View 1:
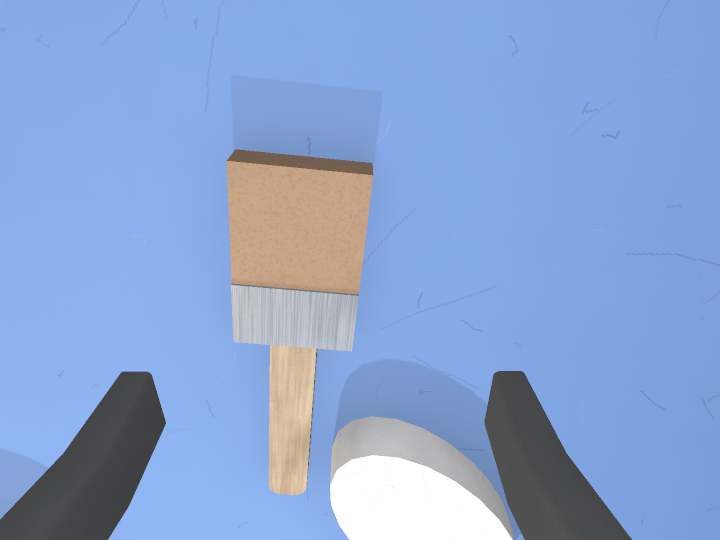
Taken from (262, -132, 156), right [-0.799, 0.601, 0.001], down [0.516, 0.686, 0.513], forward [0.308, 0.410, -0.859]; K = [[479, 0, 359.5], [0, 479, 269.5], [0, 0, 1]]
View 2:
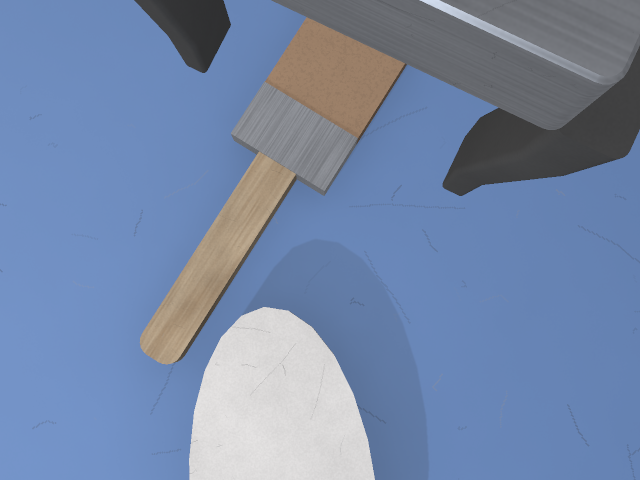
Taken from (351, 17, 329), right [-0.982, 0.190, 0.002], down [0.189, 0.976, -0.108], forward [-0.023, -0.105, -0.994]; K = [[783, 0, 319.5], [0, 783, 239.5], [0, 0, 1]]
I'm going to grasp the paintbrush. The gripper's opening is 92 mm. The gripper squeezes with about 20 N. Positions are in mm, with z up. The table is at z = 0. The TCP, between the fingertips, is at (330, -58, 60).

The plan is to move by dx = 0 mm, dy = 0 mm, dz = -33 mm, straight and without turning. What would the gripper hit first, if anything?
Nothing
